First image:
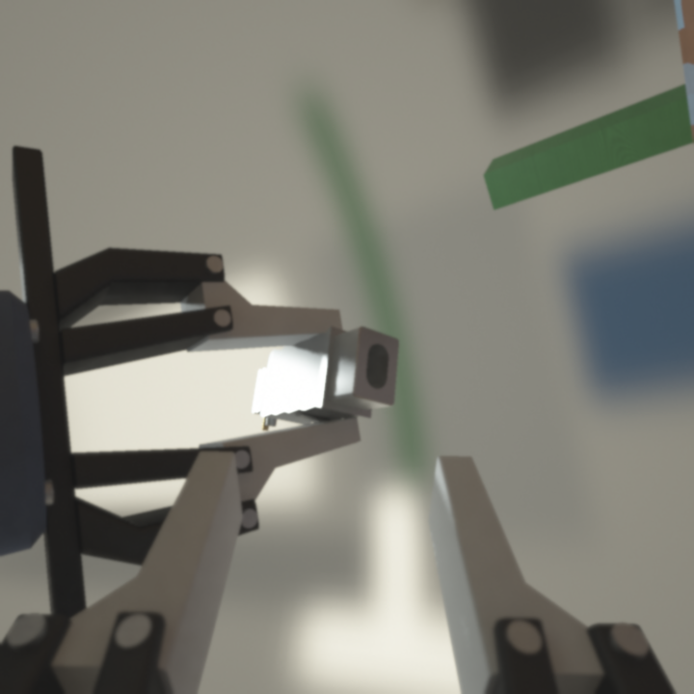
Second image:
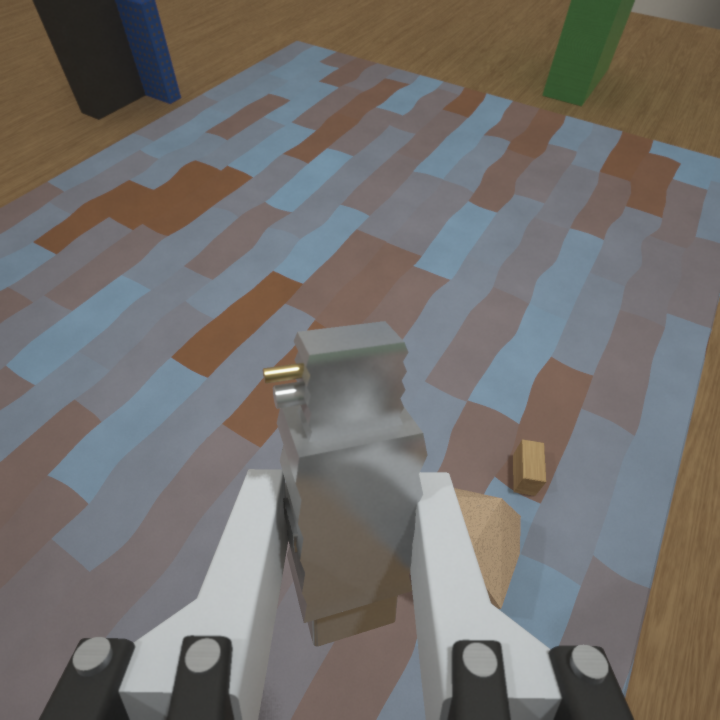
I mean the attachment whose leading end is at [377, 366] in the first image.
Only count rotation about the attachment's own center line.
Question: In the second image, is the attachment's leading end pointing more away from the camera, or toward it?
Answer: away
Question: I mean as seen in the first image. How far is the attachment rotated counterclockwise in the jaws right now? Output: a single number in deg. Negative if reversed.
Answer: -19
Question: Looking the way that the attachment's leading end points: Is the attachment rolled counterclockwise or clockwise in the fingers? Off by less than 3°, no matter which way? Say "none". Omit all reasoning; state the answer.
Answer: counterclockwise
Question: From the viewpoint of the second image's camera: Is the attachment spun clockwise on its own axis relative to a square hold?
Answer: no
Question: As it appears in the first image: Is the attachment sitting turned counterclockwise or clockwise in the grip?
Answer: clockwise
